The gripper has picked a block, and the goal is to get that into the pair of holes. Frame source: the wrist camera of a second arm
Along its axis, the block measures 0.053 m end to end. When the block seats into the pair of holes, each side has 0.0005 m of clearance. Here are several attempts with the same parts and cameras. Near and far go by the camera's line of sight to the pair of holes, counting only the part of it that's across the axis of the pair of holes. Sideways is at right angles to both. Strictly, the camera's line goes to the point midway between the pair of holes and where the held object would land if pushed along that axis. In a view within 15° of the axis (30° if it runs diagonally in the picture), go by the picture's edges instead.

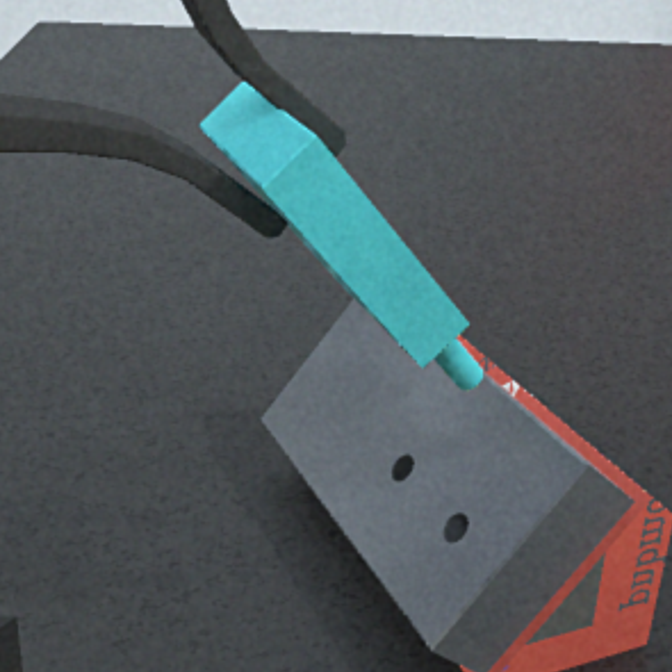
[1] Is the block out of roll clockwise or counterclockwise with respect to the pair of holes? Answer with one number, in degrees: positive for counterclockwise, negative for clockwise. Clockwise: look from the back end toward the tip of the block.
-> -1

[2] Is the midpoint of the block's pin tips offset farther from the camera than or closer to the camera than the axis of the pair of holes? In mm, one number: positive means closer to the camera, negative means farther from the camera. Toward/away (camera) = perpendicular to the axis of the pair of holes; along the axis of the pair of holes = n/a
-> 2.3

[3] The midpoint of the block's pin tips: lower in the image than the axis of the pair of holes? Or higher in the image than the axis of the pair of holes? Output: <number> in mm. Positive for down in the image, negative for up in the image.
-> -23.6
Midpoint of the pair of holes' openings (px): (428, 496)
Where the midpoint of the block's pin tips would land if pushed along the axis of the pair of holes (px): (504, 402)

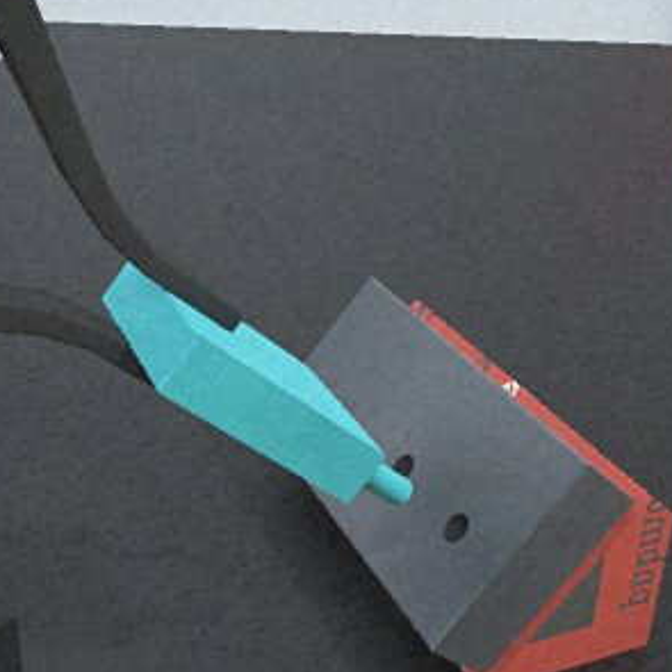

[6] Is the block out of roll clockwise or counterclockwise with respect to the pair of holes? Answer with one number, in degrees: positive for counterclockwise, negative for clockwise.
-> 0

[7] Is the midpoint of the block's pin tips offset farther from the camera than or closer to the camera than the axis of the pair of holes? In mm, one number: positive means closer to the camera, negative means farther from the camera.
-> -0.3

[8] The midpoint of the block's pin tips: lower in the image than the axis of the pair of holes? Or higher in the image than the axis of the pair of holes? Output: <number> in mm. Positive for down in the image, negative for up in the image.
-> -0.1
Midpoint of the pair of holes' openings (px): (428, 496)
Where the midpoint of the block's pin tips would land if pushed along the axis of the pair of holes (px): (427, 496)

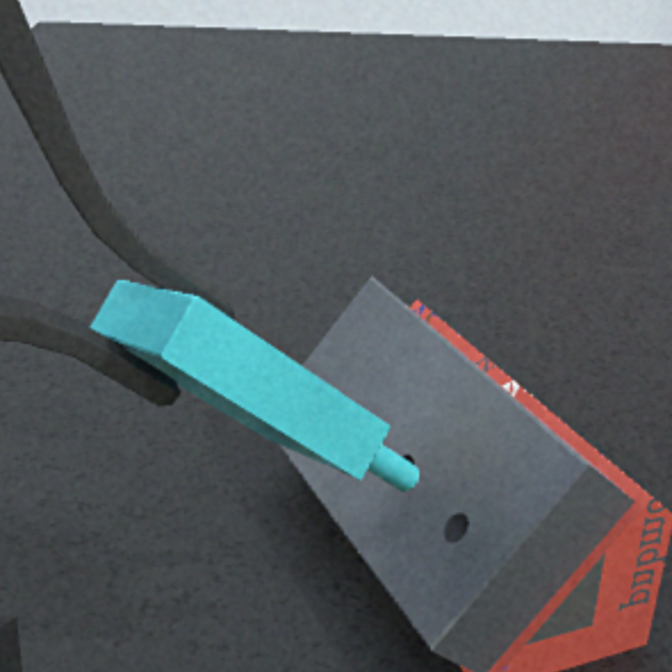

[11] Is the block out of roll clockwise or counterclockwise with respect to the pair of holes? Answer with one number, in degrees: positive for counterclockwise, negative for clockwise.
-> 16

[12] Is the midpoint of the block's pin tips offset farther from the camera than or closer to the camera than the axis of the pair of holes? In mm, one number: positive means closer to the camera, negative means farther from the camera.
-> 0.0

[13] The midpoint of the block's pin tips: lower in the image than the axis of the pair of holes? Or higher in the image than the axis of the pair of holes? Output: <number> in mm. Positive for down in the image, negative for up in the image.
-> 0.4
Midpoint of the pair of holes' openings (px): (428, 496)
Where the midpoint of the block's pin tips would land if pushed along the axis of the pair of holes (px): (427, 498)

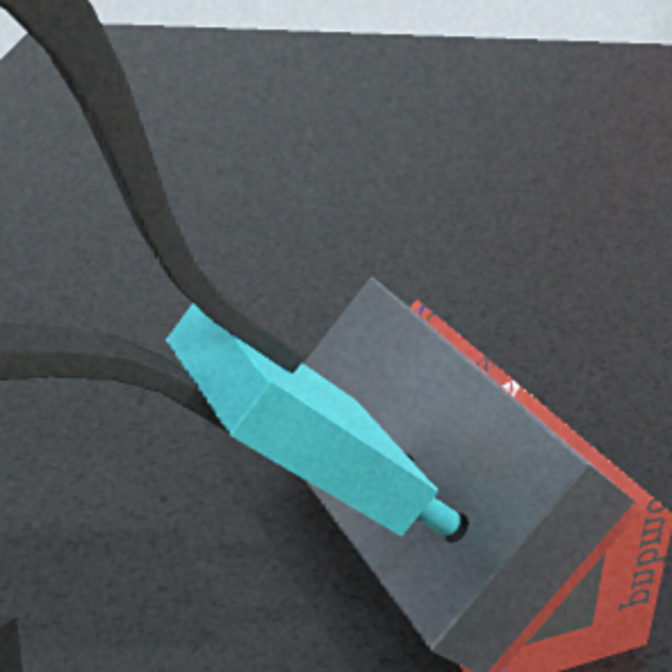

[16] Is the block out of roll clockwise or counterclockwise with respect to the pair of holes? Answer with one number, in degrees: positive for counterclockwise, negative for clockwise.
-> 0

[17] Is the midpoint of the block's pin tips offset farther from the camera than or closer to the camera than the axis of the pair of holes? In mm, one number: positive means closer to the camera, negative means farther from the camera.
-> 0.0

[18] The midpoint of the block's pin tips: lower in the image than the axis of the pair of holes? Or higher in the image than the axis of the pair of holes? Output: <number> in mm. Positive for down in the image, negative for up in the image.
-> 0.0
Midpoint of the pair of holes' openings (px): (428, 496)
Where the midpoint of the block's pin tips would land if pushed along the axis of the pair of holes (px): (428, 496)

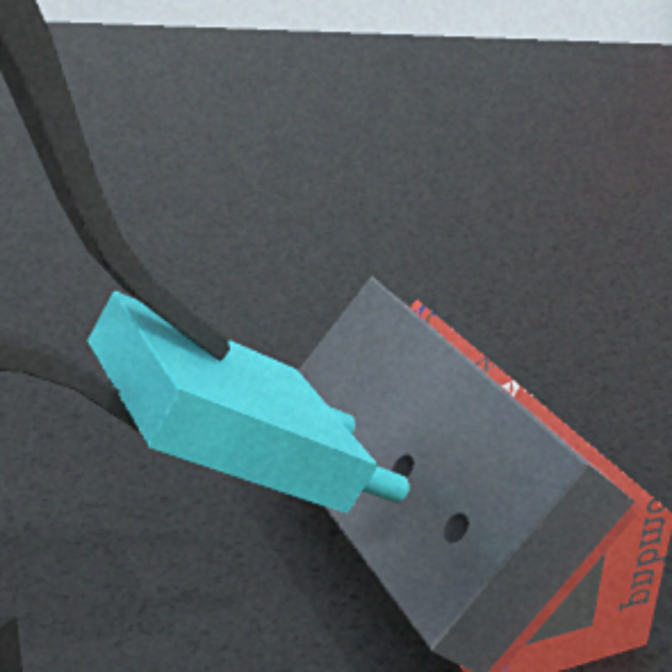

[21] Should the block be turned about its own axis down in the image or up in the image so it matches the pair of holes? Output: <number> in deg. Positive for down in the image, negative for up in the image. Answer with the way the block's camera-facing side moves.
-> -1

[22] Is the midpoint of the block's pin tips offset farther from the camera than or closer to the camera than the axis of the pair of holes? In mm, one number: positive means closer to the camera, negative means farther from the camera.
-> -6.0

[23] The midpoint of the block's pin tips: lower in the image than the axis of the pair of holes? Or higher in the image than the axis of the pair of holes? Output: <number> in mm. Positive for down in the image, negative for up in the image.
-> -0.6
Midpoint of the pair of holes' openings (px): (428, 496)
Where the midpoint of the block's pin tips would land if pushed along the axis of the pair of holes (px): (413, 483)
